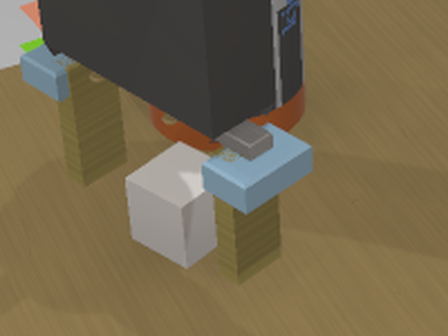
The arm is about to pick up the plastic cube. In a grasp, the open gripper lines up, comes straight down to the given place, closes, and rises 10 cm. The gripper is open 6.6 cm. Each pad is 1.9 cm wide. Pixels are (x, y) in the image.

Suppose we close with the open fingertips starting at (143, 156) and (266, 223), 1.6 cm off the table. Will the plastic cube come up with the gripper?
Yes.
